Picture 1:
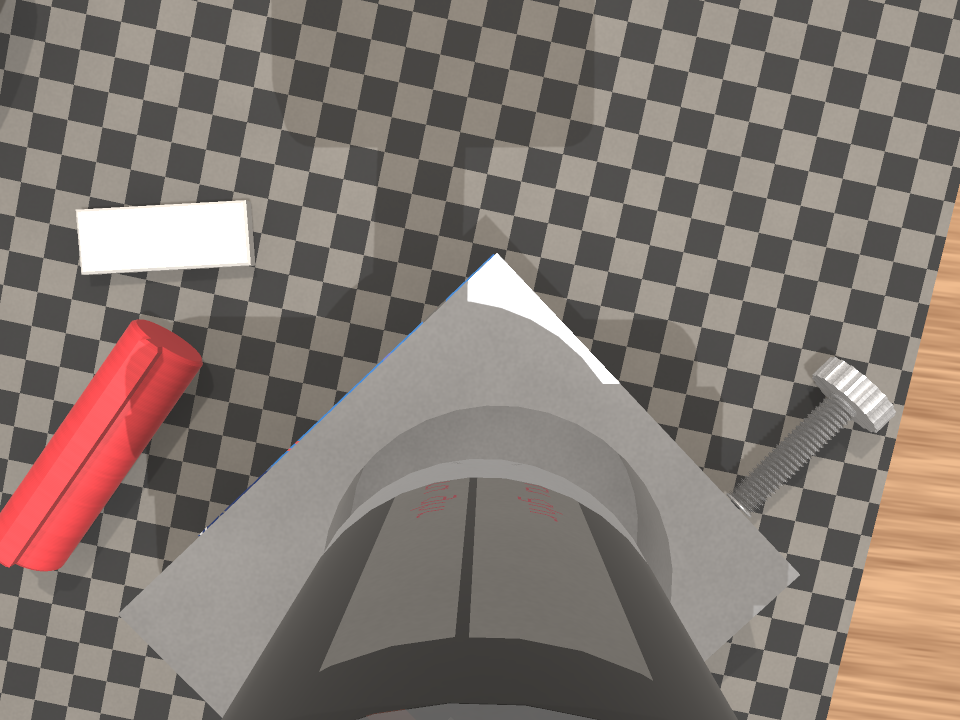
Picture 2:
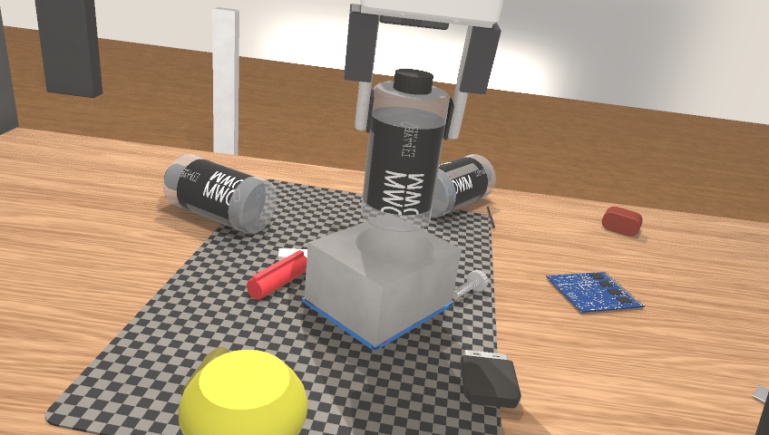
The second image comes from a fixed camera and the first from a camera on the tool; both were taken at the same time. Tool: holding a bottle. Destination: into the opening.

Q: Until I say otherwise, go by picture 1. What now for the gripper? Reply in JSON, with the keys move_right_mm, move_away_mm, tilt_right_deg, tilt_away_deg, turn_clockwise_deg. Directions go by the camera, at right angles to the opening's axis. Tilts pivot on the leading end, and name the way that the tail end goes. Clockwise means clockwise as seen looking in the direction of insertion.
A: {"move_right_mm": 2.7, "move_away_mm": 0.1, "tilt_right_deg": 0, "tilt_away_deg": 0, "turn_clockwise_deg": 0}
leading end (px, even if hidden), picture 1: [482, 630]
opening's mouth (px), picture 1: [497, 579]
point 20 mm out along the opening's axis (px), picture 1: [499, 619]
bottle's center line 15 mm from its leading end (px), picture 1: [481, 671]
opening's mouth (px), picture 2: [395, 244]
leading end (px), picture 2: [395, 217]
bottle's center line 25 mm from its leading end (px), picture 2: [399, 188]
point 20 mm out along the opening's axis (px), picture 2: [398, 222]
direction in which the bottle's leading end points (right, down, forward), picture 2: [-0.11, 0.90, 0.43]
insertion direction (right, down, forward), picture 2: [-0.12, 0.90, 0.43]
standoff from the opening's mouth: 24.6 mm
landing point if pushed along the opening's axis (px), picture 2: [391, 244]
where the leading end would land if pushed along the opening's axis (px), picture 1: [482, 579]
